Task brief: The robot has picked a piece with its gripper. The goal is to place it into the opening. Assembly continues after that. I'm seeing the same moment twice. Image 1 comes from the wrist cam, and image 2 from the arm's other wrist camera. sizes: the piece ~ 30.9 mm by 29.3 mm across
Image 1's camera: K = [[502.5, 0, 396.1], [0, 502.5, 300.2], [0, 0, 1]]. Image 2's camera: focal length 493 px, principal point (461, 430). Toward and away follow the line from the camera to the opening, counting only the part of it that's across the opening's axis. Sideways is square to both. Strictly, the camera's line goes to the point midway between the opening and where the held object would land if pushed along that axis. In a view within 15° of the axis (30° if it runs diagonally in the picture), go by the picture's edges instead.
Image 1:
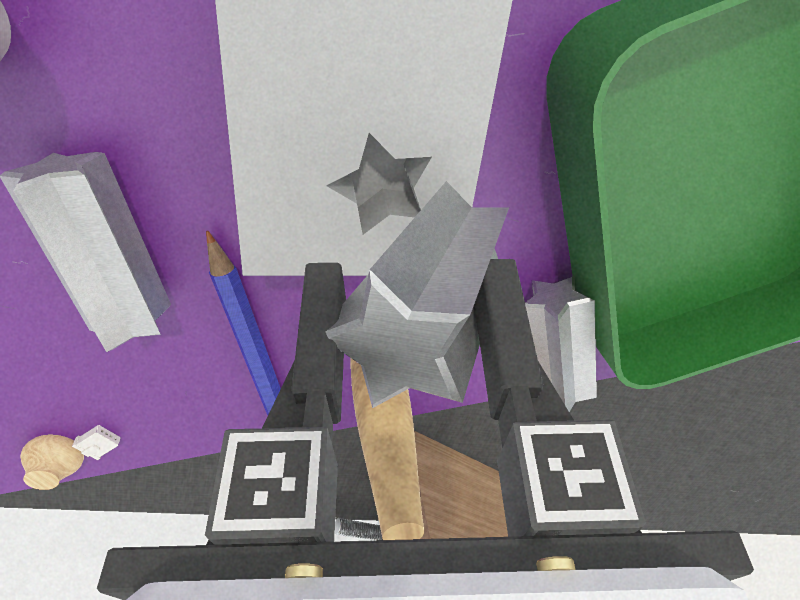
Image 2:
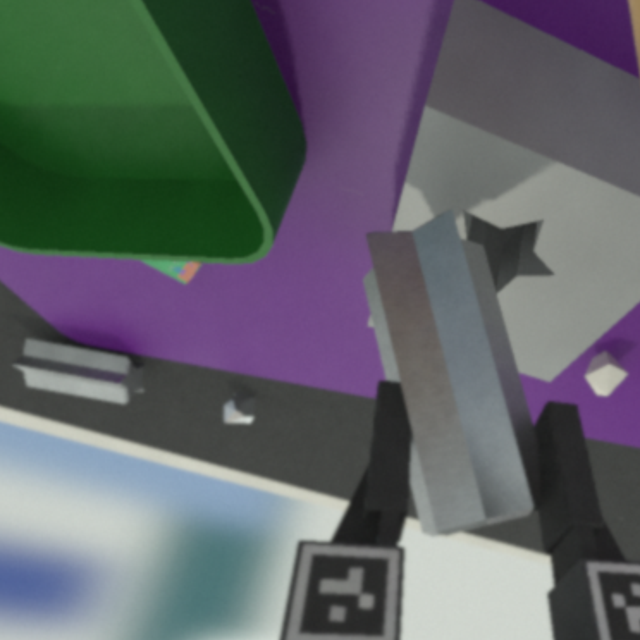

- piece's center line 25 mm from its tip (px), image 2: (443, 345)
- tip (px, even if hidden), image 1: (461, 233)
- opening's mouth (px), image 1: (383, 187)

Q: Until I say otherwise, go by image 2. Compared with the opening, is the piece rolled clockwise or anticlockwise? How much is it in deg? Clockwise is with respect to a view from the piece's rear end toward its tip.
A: 6 degrees anticlockwise

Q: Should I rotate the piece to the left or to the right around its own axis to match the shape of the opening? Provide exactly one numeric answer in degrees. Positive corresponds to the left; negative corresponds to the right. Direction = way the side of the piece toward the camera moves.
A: -6
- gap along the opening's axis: 13.9 mm
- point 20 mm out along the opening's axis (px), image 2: (489, 315)

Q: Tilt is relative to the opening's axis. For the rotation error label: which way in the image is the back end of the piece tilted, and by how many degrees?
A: Right, 24°

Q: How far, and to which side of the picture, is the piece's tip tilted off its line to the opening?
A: 24° to the left
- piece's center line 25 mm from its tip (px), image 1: (442, 265)
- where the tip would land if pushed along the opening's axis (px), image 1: (450, 212)
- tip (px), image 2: (418, 247)
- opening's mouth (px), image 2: (499, 255)

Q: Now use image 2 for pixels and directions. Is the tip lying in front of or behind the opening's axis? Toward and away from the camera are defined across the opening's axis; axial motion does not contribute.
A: in front

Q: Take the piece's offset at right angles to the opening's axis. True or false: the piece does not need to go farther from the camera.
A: False

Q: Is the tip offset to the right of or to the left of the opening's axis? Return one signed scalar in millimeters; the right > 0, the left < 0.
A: -20.5
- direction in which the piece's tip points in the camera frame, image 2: [-0.24, -0.96, 0.16]
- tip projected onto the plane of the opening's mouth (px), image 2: (428, 204)
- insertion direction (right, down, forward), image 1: [-0.14, -0.58, 0.80]

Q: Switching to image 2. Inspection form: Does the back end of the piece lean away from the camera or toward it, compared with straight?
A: The back end leans 11° away from the camera.

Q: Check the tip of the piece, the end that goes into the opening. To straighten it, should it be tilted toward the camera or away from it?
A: Away from it

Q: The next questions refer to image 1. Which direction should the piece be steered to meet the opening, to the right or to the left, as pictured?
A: It should be steered to the left.

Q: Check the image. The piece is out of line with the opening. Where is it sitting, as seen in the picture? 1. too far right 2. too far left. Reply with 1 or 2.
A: 1

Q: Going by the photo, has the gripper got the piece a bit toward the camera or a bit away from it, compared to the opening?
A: A bit away from the camera, 17.1 mm.

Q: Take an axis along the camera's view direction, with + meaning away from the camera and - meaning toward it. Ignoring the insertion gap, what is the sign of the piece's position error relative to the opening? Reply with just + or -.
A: +
